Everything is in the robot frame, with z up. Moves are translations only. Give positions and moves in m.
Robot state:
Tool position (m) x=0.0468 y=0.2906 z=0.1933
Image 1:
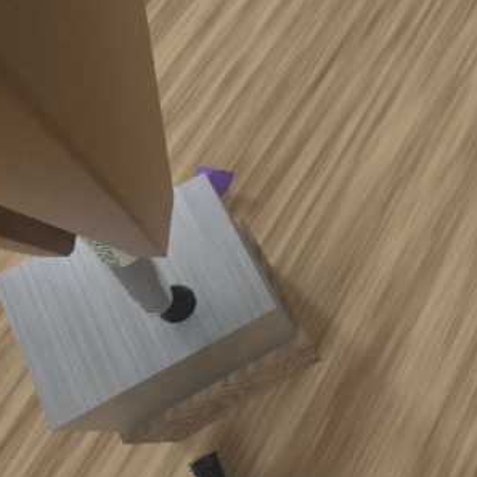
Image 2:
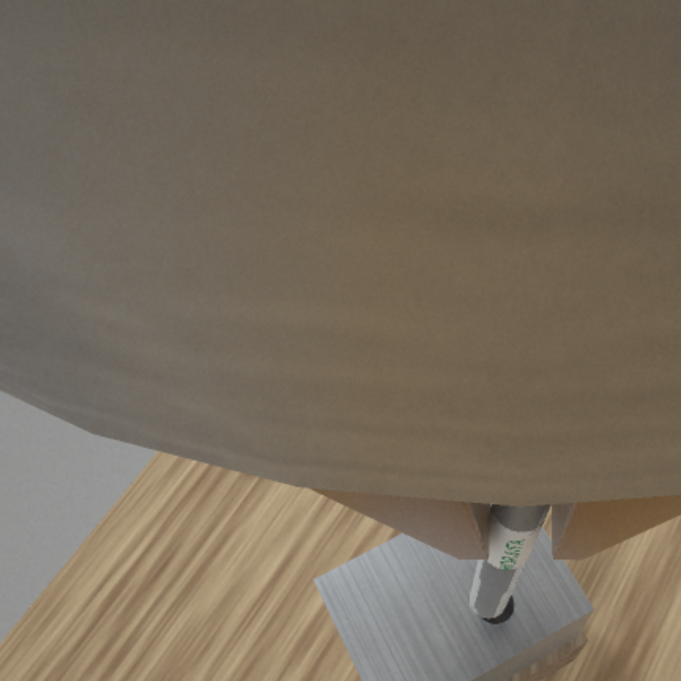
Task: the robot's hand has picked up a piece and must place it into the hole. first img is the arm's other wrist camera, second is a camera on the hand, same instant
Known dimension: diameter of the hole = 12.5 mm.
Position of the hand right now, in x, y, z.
x=0.0468 y=0.2906 z=0.1933

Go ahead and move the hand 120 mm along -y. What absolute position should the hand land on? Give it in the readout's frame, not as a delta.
x=0.0468 y=0.1706 z=0.1933
